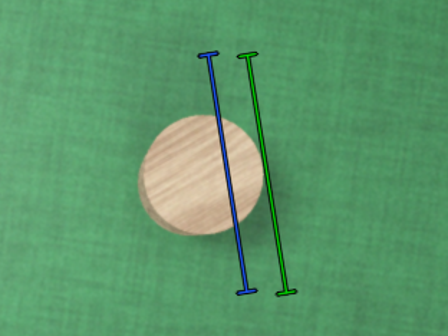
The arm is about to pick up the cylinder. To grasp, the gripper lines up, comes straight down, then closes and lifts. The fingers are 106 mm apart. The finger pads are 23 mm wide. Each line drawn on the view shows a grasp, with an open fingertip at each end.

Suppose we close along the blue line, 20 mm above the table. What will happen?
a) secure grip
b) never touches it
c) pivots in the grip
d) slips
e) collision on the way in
a
